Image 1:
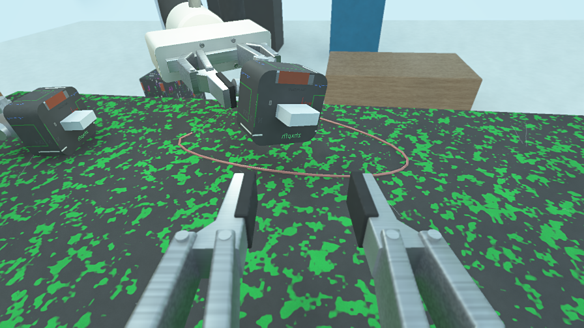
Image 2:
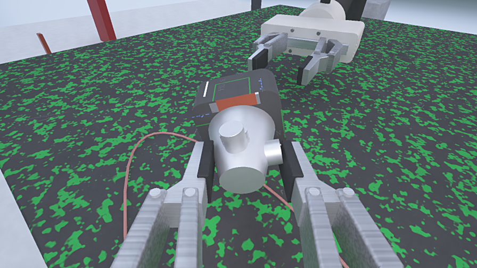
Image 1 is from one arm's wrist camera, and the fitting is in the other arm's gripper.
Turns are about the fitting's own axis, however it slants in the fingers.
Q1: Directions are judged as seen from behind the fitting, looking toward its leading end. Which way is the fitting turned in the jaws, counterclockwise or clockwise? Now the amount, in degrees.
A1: counterclockwise, 14°
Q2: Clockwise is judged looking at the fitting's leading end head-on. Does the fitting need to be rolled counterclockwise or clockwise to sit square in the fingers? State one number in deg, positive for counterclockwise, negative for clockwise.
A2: 14
